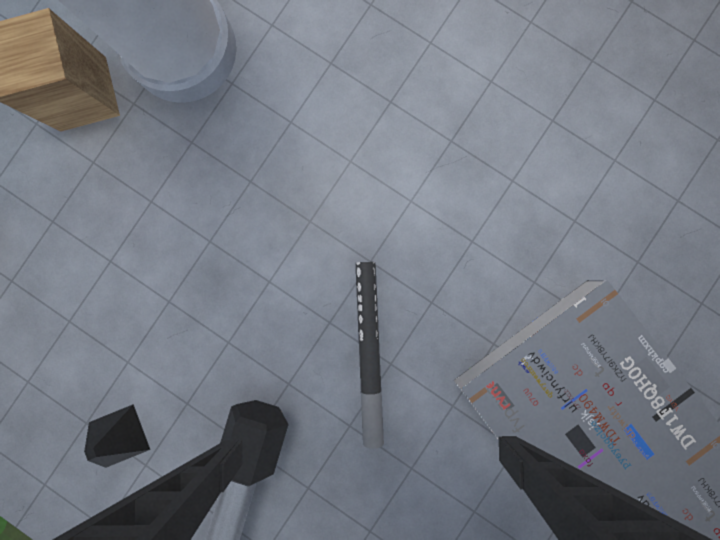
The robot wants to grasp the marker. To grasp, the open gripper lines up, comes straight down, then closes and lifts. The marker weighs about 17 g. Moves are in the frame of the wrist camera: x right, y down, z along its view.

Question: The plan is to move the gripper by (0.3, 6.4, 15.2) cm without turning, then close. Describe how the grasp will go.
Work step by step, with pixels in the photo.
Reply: Open fingertips: (313, 428) and (422, 426)
Their height above the table: 0.5 cm
Way in: clear.
The fingers overlap it by 1.2 cm from their tips.
Width at the pads: 1.5 cm
Once gripped, the pads press on it head-on.
Weight: about 17 g
Center of mass: (369, 352), 5.9 cm horizontally from the middle of where it's gripped
The pads can hold that.
Answer: It's held firmly, and lifts cleanly.

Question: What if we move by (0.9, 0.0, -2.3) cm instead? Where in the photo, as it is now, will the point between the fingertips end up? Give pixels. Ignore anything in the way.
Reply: (406, 496)
